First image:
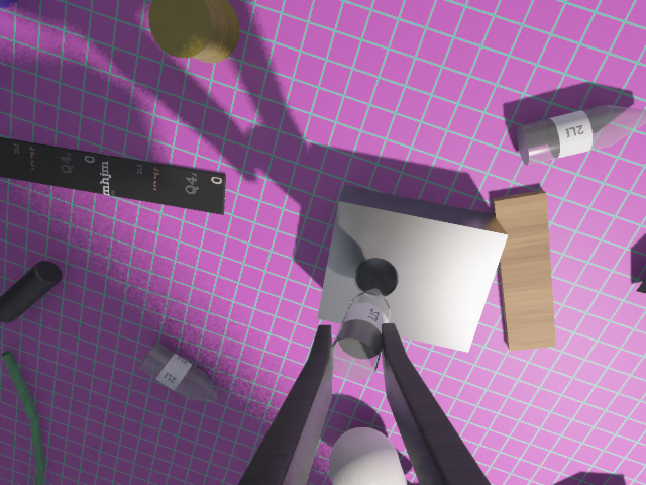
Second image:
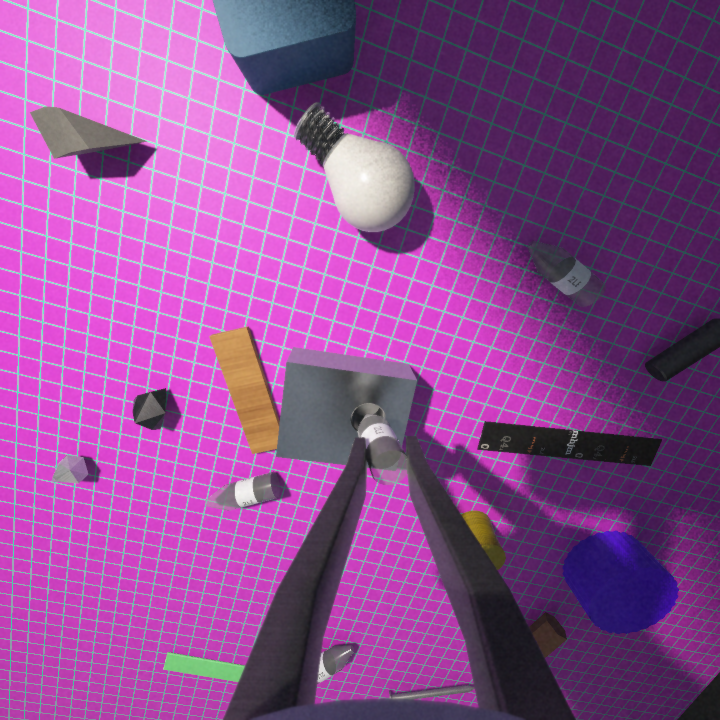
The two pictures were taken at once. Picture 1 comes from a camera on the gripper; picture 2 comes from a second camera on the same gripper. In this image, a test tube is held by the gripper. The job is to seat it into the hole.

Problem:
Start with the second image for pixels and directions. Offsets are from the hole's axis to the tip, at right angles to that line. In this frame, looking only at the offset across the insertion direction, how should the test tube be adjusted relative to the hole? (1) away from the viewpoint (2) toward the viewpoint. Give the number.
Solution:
1
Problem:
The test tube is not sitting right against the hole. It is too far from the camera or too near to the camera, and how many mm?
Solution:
Too near to the camera, by 3.8 mm.
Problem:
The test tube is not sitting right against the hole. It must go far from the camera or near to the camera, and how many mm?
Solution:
Far from the camera, by 3.8 mm.
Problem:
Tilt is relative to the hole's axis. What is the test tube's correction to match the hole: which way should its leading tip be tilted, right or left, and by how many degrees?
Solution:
Right, 7 degrees
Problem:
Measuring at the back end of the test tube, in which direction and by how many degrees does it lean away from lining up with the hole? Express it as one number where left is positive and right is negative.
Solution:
-7°
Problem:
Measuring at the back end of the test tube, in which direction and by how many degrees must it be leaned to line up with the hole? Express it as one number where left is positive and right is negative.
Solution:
+7°
